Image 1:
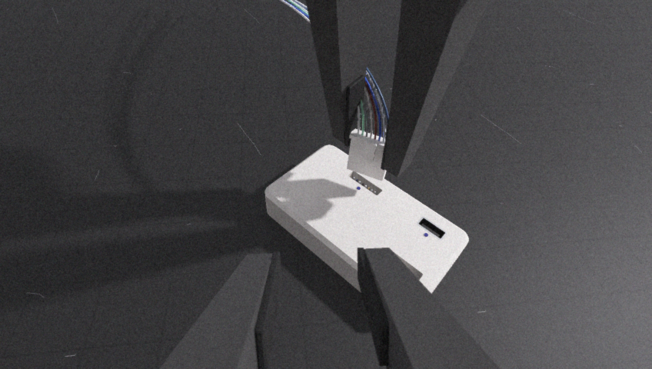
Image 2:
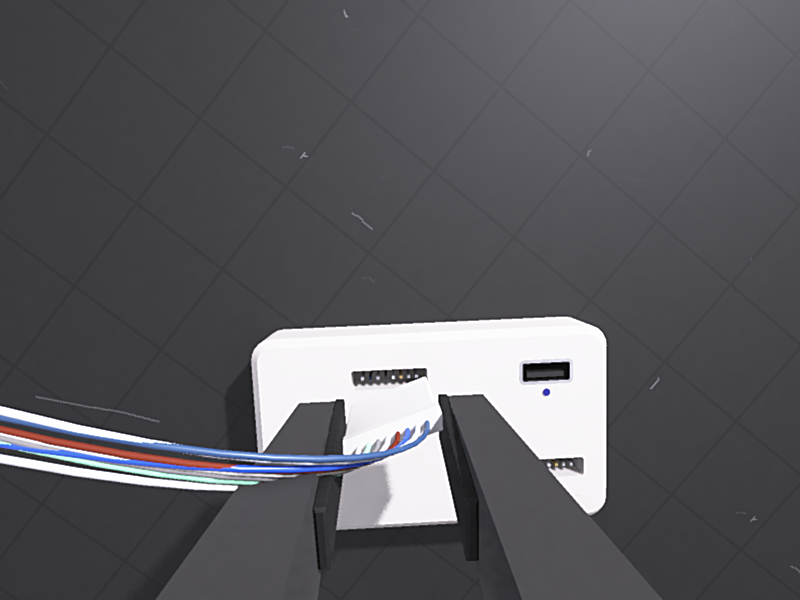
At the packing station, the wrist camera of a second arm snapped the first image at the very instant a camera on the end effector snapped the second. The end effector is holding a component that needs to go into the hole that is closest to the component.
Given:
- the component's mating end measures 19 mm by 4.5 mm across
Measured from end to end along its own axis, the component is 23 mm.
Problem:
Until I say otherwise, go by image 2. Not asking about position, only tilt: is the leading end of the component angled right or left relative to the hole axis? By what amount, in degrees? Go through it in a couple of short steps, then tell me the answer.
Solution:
Leading end at (391, 398)
20 mm back along its center line: (392, 429)
If it were straight, that would be at (392, 429)
The difference has a component of 0.0 px left
At about 5.07 px/mm, that's 0.0 / 5.07 = 0.0 mm
Its tail end leans asin(0.0 / 20) = 0° that way
=> 0°
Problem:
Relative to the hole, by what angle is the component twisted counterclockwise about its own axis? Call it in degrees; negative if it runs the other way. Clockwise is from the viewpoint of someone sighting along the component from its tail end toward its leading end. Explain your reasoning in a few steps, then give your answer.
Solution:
Across its leading end, its midline runs from (354, 413) to (428, 384)
Matched to the hole, that would run from (351, 400) to (431, 397)
So it's rolled about 19° counterclockwise
=> 19
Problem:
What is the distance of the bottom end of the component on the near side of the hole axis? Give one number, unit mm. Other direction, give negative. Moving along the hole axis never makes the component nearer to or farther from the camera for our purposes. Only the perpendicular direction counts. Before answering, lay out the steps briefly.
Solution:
Image 2: leading end at (391, 398), hole at (389, 379)
Image 1: leading end at (365, 172), hole at (364, 182)
Let g be the gap along the axis, d the offset away from image 2's camera, and s the offset to the right in image 2
s ≈ 0.3 mm
In image 2 it looks 4.6 mm out along the axis: 0.26 g + 0.97 d = 4.6
In image 1 it looks 5.2 mm out along the axis: 0.67 g - 0.65 d - 0.36 s = 5.2
Solving: g = 9.9 mm, d = 2.1 mm
=> -2.1
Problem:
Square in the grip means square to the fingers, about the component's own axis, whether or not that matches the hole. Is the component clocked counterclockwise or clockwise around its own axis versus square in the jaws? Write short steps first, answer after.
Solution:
Across its leading end, its midline runs from (354, 413) to (428, 384)
Square in the fingers, that would run from (351, 400) to (431, 397)
So it's rolled about 19° counterclockwise
=> counterclockwise
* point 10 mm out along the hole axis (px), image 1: (367, 169)
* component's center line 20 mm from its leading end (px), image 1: (371, 142)
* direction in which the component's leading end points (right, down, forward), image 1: [-0.06, 0.65, 0.75]
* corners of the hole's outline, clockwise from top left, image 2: (350, 371), (427, 367), (428, 387), (351, 390)
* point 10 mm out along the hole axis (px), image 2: (389, 390)
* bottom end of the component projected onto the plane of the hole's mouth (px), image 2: (390, 387)
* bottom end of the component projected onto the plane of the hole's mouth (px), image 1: (362, 185)
